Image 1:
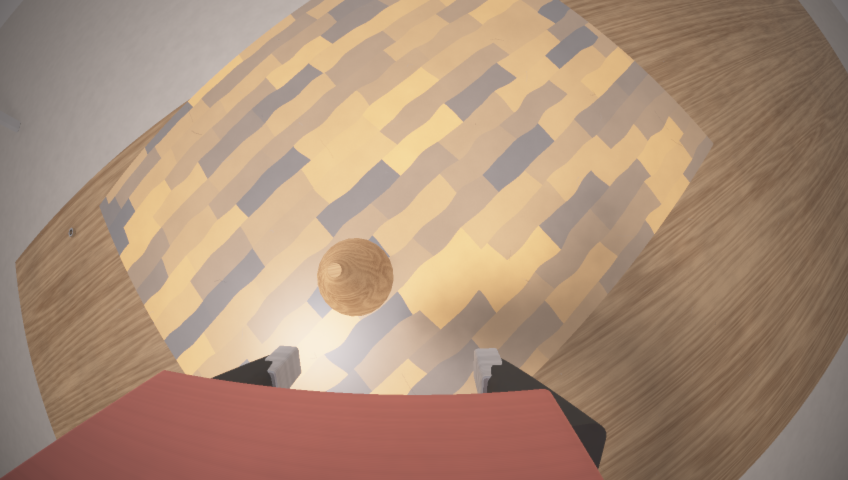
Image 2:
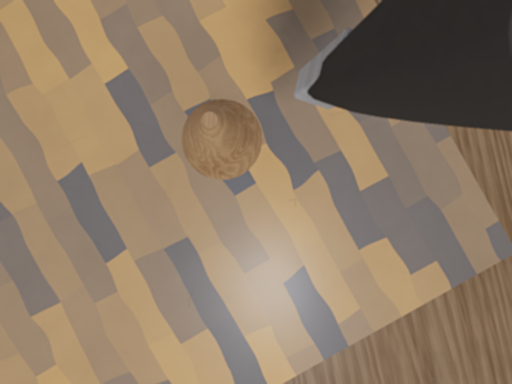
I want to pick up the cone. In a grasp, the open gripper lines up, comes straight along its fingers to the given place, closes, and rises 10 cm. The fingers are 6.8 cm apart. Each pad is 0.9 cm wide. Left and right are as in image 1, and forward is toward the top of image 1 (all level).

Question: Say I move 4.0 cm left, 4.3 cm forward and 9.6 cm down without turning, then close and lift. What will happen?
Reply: It's held firmly, and lifts cleanly.

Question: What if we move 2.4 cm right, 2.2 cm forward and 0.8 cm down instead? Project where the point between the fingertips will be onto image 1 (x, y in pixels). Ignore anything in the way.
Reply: (447, 306)

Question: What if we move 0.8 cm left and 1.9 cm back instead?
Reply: (365, 410)

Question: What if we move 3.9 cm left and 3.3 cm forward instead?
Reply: (288, 277)

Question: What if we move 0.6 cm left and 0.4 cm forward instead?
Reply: (369, 353)
